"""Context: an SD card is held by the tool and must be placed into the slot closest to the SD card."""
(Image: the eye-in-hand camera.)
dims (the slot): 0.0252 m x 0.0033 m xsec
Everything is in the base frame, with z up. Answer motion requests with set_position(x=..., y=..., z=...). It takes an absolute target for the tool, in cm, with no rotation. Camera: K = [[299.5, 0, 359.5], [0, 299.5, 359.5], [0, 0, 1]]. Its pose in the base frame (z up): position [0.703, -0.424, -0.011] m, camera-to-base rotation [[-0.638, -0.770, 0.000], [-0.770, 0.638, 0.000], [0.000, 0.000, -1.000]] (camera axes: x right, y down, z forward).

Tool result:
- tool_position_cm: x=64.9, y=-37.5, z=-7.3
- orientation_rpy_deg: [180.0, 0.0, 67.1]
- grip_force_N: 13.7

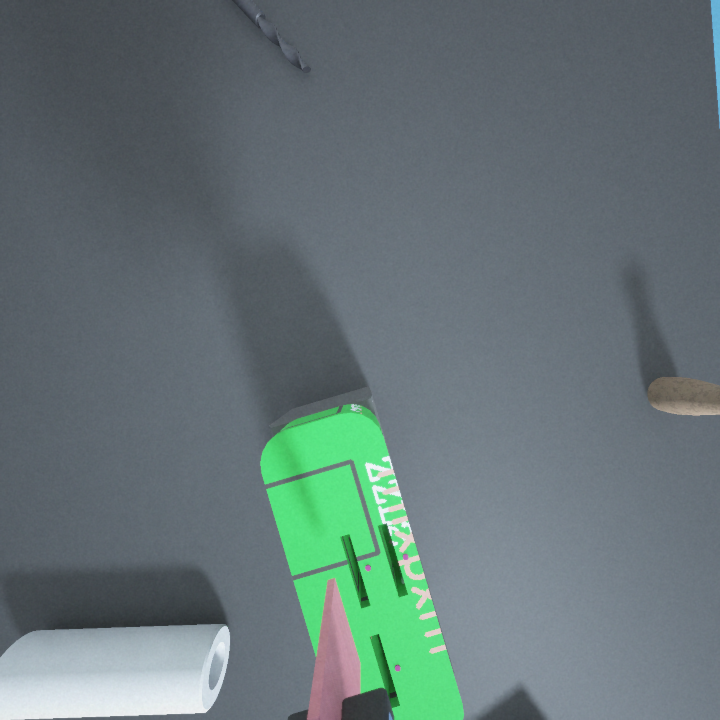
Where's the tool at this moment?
x=64.9, y=-37.5, z=-7.3
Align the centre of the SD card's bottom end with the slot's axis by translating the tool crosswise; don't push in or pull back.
set_position(x=64.7, y=-37.7, z=-7.3)
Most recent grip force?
13.7 N
